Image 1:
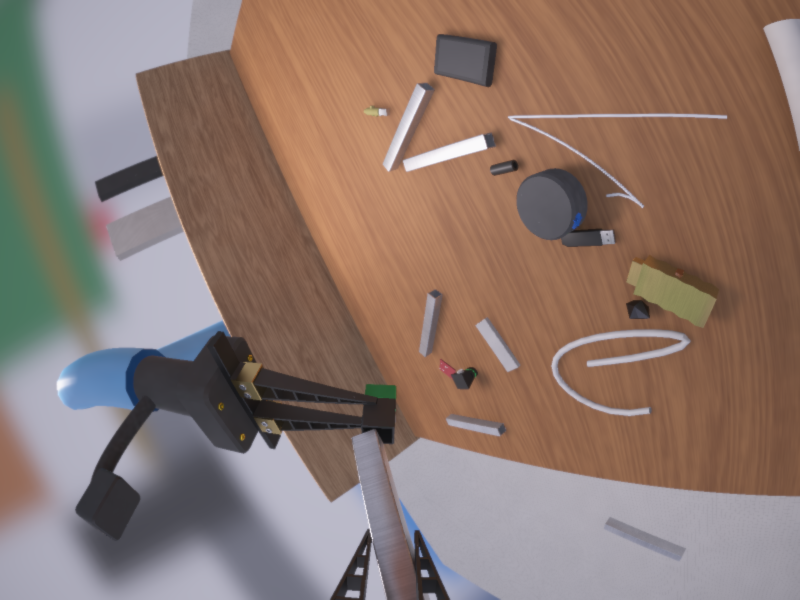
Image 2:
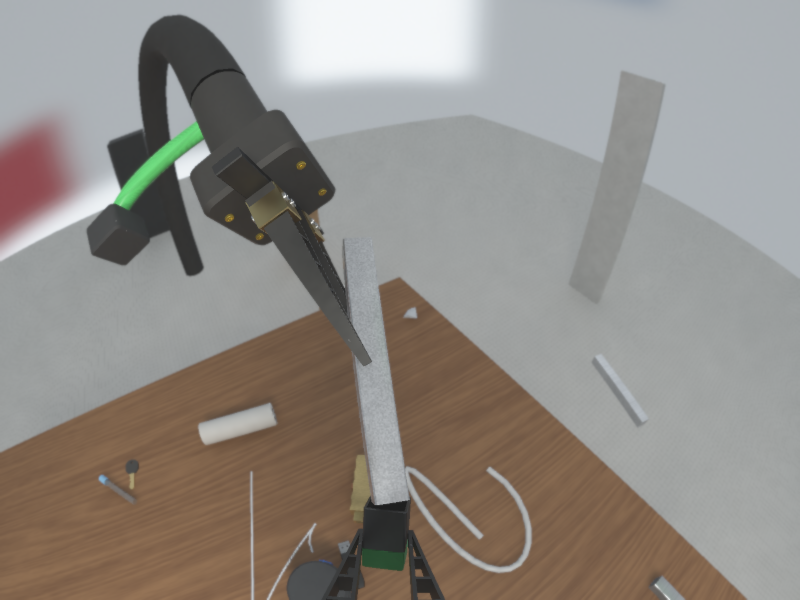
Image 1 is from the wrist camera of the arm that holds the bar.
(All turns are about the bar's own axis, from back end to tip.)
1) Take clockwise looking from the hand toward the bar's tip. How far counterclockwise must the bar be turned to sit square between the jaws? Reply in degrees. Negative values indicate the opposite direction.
-19

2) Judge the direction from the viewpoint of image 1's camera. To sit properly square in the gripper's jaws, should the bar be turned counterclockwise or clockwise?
clockwise
